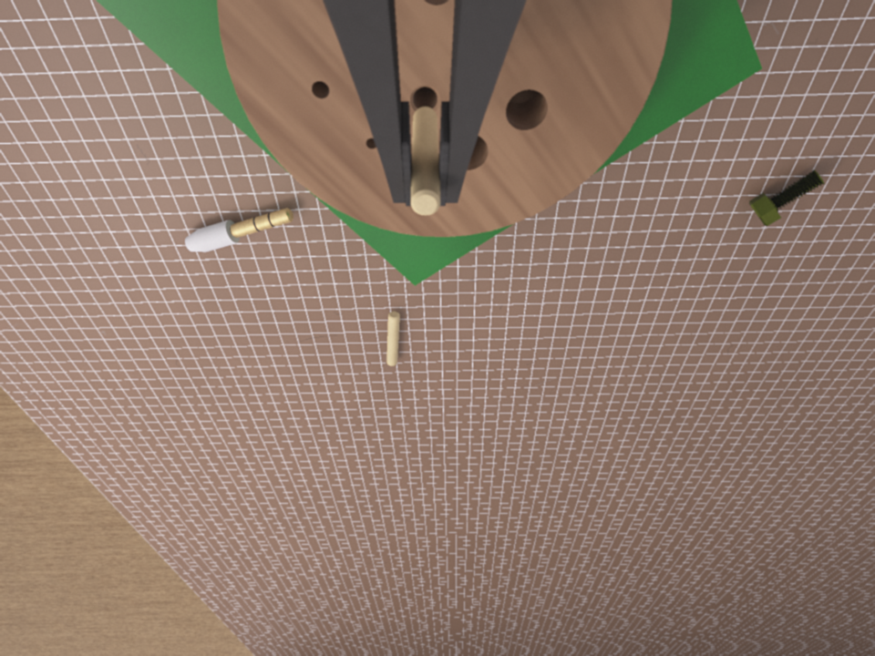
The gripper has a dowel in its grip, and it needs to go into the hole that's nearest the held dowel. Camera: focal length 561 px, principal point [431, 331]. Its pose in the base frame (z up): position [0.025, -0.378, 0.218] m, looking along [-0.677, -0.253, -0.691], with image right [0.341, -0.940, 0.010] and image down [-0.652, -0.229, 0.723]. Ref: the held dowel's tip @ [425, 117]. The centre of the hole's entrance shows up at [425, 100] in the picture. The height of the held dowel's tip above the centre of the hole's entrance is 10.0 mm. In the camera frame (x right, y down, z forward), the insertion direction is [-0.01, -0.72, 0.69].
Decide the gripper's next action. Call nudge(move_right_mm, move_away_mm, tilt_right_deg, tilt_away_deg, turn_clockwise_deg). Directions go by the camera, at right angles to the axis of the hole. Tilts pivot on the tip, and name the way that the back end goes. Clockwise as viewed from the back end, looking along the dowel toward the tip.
nudge(0.0, 0.0, 0, 0, 0)
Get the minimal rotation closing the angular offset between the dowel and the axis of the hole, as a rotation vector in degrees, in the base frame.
[0, 0, 0]
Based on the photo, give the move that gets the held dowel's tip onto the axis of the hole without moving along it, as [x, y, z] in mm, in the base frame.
[0.0, 0.0, 0.0]
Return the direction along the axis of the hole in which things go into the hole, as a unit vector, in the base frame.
[0.00, 0.00, -1.00]
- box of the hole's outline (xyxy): [412, 87, 437, 112]
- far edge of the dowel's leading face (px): [425, 126]
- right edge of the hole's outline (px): [437, 100]
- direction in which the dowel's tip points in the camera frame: [-0.01, -0.72, 0.69]
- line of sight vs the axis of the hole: 24°
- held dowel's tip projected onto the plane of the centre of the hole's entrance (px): [425, 100]
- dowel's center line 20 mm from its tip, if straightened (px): [425, 156]
